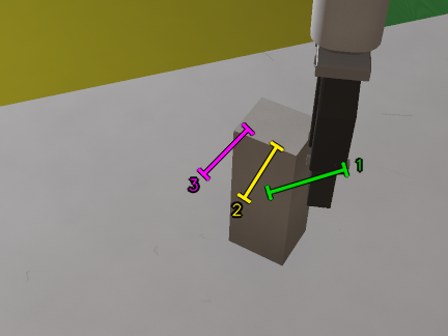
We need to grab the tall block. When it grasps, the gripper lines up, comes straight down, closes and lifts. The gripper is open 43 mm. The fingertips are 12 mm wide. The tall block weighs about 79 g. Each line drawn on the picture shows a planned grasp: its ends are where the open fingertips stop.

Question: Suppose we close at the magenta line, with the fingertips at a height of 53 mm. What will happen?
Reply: The fingers miss it, and close on air.
